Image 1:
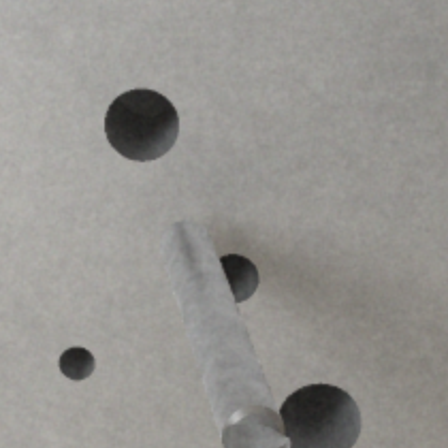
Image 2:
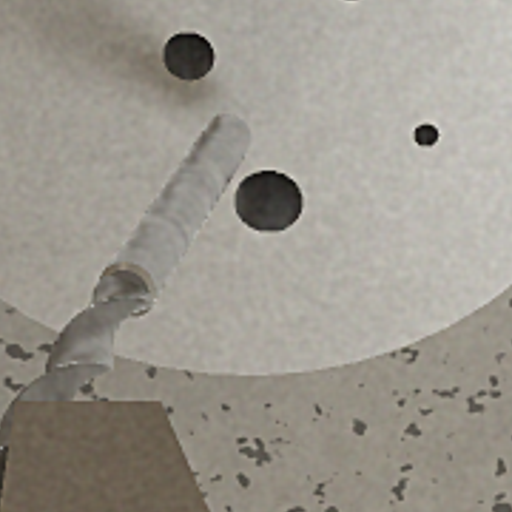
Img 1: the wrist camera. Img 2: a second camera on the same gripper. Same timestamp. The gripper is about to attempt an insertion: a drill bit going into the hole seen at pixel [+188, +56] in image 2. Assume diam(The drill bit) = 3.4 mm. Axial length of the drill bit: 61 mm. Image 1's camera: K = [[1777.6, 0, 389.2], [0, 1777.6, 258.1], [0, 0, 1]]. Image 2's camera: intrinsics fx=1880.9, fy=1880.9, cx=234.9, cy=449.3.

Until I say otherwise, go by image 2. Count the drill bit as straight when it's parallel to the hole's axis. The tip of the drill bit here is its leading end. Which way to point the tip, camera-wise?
Toward the camera.
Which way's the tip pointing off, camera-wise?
Away from the camera.
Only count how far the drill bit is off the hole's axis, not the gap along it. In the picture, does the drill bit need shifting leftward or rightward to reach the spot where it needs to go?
It needs shifting leftward.
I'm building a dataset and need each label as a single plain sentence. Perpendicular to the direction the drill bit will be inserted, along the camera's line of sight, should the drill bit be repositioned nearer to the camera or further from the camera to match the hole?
It should be repositioned nearer to the camera.
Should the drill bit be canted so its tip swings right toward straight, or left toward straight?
Left
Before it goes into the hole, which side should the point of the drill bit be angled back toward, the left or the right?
It should be angled back toward the left.
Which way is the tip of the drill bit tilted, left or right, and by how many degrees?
Right, 9 degrees
